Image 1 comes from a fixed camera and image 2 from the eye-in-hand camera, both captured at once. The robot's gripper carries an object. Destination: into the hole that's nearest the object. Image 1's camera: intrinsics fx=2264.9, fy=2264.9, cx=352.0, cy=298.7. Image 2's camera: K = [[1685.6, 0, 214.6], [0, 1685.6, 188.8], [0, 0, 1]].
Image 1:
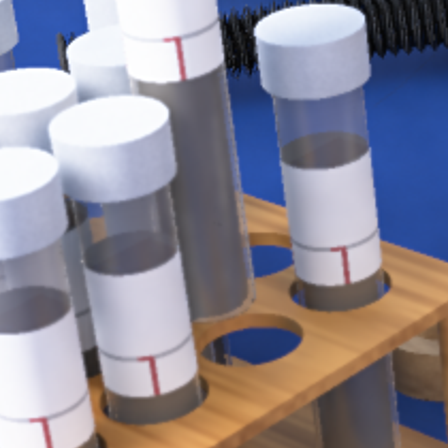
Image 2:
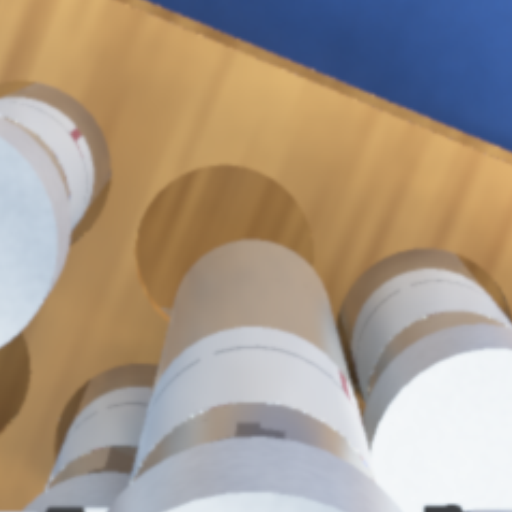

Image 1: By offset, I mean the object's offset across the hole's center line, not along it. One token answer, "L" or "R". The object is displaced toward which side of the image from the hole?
L
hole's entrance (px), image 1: (250, 339)
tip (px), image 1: (211, 304)
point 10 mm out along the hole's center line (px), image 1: (243, 290)
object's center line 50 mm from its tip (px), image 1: (173, 43)
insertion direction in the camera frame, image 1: [0.10, 0.88, 0.47]
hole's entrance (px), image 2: (224, 253)
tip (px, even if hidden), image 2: (251, 315)
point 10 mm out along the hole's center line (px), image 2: (222, 268)
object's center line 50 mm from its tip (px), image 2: (252, 444)
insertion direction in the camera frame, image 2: [0.02, -0.12, 0.99]
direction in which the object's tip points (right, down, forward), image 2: [0.02, -0.12, 0.99]
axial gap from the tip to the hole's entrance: 8.3 mm
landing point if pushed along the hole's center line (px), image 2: (251, 301)
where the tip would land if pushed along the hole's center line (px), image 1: (217, 344)
